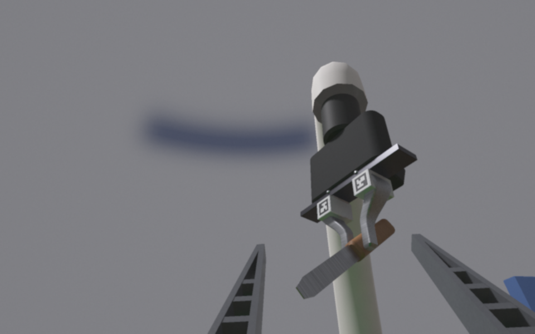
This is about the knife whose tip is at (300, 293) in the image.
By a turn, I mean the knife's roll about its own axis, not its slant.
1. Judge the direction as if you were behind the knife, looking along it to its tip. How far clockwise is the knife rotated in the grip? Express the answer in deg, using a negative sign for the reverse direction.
11
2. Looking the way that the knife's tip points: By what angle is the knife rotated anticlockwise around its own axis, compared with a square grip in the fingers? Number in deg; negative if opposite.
-11
